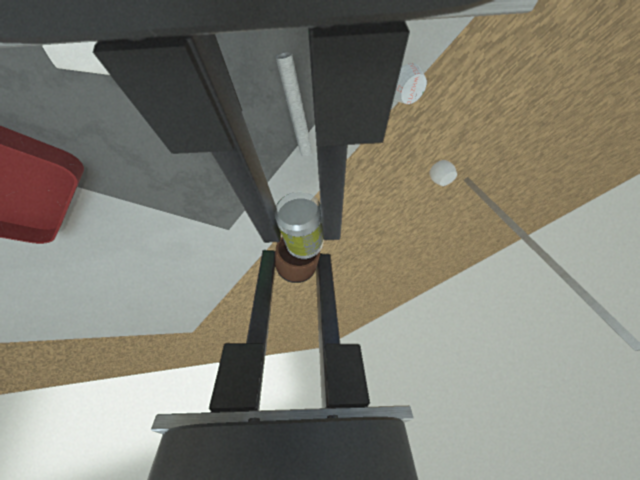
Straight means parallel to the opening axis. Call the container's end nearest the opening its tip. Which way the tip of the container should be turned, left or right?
It should be turned to the left.

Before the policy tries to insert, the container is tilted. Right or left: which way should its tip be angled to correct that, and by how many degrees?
Left, 10.3 degrees

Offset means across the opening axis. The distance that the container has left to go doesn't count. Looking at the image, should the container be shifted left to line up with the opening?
Yes

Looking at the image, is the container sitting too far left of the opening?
No

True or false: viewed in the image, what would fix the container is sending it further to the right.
False

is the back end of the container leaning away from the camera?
no
